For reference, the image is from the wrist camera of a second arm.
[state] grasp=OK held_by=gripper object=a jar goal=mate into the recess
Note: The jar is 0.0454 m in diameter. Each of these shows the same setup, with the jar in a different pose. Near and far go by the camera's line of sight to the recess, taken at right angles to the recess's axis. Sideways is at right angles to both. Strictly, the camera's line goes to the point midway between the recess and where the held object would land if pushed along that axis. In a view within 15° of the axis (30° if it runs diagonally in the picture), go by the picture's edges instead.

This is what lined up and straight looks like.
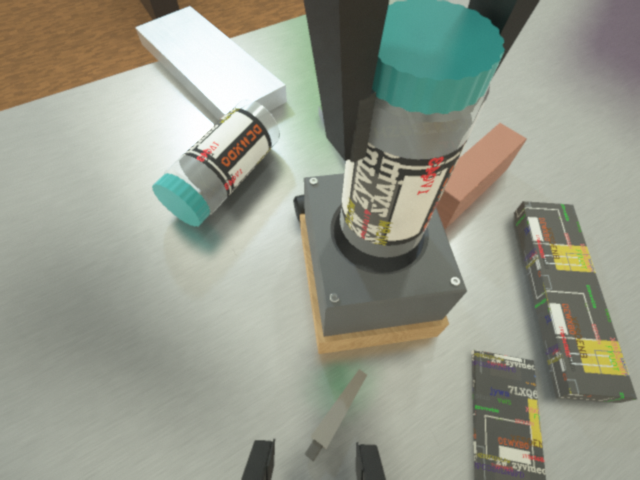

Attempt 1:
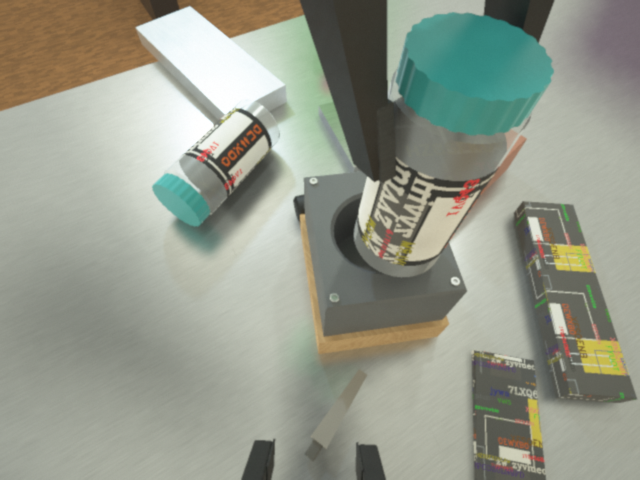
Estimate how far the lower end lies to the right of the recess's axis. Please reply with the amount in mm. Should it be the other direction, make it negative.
+10

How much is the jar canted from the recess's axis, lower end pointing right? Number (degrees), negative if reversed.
-2.1

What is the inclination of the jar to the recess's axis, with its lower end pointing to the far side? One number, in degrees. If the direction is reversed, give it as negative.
-1.6

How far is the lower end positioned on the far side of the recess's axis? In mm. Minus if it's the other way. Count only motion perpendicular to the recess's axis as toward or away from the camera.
-9
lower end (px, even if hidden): (396, 239)
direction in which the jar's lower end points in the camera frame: [-0.06, 0.52, 0.85]

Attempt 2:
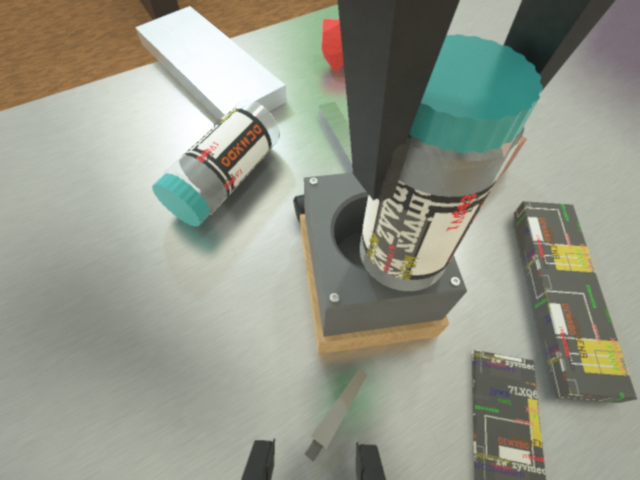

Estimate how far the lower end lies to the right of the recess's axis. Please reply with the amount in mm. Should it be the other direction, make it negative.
+16

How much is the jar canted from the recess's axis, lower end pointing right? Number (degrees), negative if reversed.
+1.3

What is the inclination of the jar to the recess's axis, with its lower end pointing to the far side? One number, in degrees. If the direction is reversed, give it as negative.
-2.3

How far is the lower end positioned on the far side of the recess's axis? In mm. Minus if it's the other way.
-13
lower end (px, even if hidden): (402, 253)
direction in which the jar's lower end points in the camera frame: [-0.01, 0.55, 0.84]

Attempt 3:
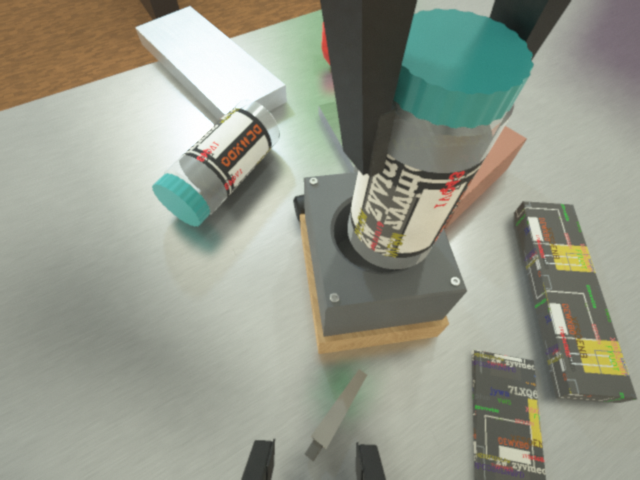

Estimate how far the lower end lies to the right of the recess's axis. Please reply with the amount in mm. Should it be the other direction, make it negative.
+6

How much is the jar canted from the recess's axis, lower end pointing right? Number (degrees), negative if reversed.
-1.8

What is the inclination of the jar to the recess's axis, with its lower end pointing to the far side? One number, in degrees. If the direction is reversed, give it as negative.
-1.0

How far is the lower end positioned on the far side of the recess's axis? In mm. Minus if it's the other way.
-5
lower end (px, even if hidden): (389, 233)
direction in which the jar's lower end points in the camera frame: [-0.05, 0.52, 0.85]

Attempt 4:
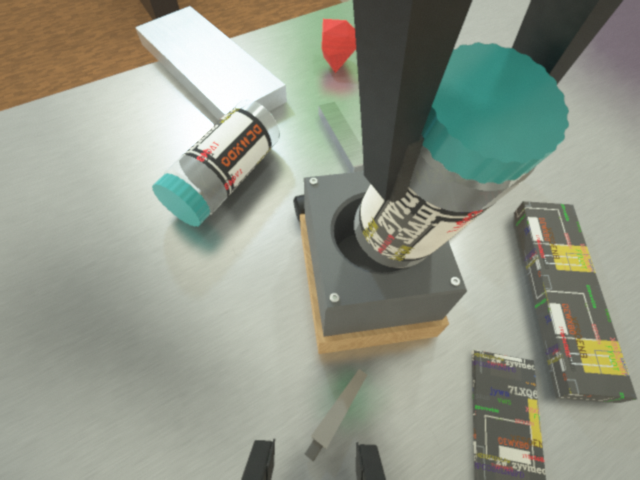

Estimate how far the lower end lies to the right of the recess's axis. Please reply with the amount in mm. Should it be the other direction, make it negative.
+8

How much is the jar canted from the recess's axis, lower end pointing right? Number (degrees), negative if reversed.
-8.9

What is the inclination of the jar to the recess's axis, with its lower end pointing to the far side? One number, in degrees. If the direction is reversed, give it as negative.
+8.5
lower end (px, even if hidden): (394, 229)
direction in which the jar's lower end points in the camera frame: [-0.11, 0.34, 0.94]

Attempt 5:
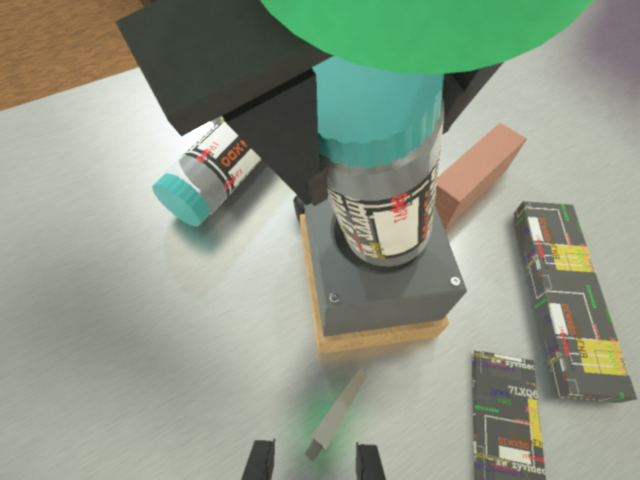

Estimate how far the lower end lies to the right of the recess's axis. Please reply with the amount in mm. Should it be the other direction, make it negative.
+4

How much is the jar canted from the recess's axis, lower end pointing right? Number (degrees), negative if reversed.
+10.2

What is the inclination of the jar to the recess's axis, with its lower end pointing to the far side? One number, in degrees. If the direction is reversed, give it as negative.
+12.2

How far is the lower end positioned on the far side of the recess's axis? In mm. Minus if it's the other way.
-3
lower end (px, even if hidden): (387, 227)
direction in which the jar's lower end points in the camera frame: [0.22, 0.37, 0.90]

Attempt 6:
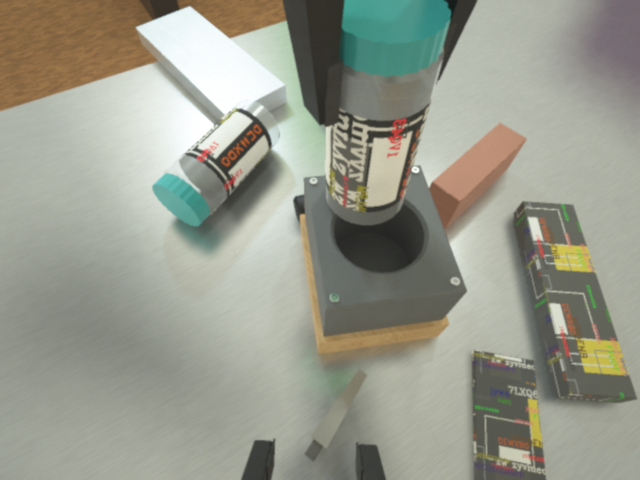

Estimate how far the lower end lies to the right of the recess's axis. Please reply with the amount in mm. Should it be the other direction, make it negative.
-13

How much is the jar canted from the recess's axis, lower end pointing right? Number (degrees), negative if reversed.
+1.8

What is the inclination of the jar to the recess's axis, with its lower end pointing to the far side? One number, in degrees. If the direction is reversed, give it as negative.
-1.3

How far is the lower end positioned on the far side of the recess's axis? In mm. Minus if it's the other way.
+20
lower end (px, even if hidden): (364, 195)
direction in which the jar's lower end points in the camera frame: [0.01, 0.54, 0.84]

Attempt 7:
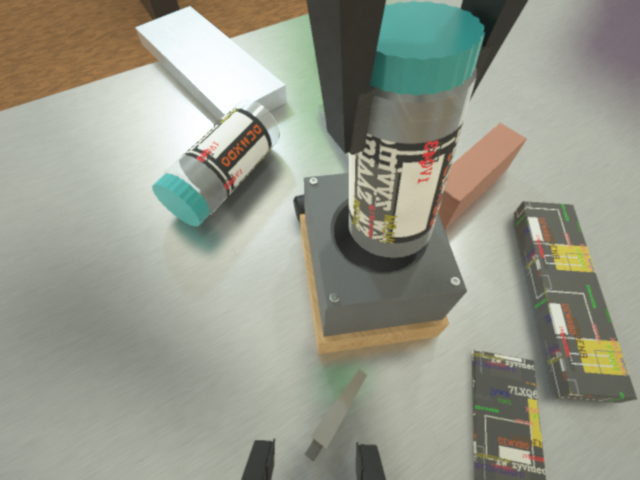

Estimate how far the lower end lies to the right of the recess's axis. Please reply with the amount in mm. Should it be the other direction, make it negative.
+5

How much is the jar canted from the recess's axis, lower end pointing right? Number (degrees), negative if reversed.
+6.0

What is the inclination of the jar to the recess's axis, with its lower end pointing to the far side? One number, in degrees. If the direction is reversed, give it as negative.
-5.4

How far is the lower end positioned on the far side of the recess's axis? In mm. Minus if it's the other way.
+2
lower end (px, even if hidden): (389, 226)
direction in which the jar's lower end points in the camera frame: [0.06, 0.61, 0.79]
